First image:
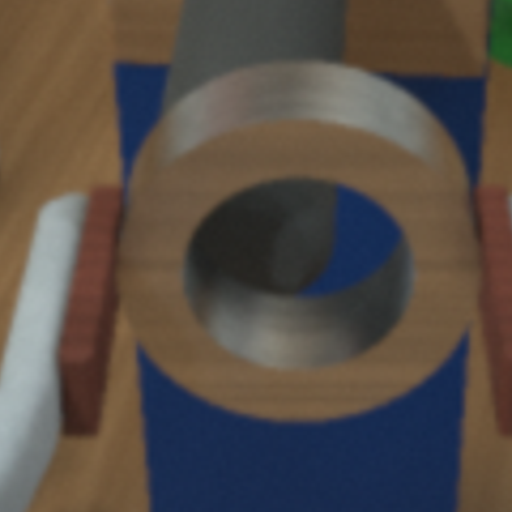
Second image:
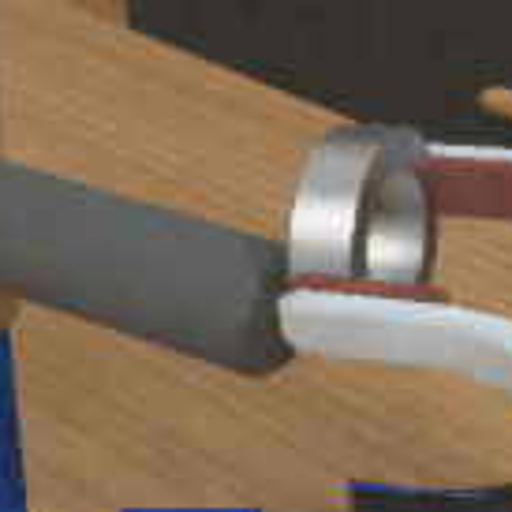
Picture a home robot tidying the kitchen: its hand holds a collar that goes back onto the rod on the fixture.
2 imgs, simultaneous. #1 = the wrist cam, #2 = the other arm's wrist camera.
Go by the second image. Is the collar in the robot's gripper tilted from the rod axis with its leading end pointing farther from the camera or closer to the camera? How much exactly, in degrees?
farther, 3°
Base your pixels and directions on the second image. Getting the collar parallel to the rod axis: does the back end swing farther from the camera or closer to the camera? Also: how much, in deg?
farther, 3°
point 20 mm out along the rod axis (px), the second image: (462, 372)
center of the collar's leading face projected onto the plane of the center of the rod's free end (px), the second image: (316, 231)
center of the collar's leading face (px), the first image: (298, 207)
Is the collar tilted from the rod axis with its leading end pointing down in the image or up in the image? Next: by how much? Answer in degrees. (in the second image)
down, 10°
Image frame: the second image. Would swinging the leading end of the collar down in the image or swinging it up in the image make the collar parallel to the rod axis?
up
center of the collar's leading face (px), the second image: (336, 237)
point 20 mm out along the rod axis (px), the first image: (201, 510)
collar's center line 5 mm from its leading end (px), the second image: (378, 241)
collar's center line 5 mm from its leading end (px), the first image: (298, 254)
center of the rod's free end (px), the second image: (293, 318)
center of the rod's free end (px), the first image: (233, 259)
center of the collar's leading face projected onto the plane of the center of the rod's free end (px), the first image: (300, 182)
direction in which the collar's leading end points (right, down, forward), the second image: [-0.86, -0.11, 0.49]
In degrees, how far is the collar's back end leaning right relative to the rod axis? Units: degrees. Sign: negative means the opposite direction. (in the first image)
+3
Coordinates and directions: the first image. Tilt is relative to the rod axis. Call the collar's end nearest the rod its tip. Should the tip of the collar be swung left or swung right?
It should be swung right.
